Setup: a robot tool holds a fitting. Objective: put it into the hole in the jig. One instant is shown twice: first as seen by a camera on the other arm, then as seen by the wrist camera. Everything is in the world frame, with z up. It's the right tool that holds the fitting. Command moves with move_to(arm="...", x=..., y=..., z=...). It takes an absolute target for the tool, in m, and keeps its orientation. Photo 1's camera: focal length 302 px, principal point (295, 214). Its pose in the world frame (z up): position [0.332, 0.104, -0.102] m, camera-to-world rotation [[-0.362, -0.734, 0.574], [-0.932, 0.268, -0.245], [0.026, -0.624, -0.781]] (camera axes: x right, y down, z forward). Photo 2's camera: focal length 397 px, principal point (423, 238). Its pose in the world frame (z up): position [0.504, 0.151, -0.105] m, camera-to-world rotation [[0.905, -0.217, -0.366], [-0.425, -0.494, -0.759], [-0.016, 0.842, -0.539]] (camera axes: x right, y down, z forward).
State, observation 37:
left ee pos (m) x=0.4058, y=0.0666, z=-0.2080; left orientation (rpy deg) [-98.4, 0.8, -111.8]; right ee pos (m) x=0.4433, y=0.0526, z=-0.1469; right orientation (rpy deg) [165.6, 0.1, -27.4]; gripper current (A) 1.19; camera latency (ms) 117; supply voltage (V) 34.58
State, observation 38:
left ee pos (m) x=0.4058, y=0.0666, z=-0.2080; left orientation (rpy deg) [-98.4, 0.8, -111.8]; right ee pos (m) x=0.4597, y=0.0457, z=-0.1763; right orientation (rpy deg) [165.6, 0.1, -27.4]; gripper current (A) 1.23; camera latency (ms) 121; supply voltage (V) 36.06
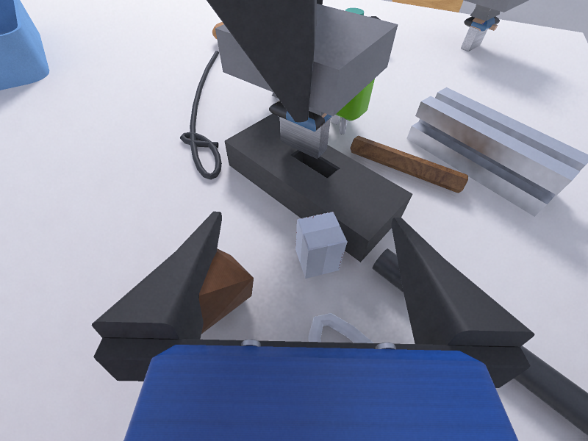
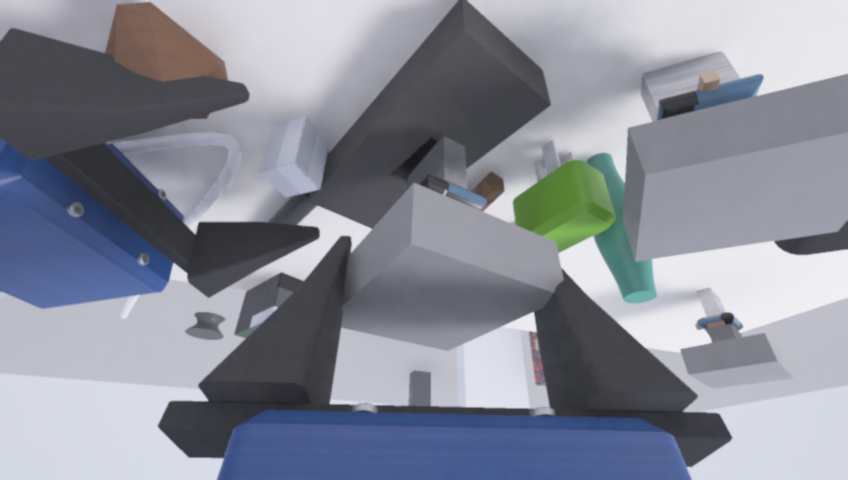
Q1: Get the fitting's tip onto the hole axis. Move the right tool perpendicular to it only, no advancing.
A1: move_to(arm="right", x=0.4511, y=0.0416, z=-0.1763)
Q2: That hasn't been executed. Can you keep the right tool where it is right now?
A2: move_to(arm="right", x=0.4597, y=0.0457, z=-0.1763)
